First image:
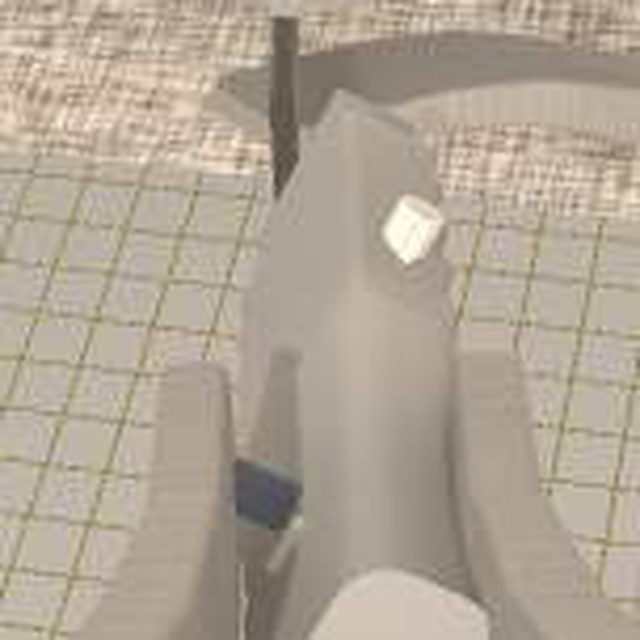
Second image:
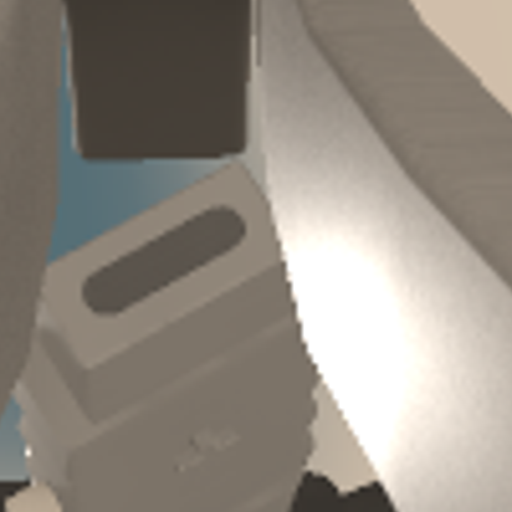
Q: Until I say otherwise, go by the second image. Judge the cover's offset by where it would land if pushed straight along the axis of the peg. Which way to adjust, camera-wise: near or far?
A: Far.
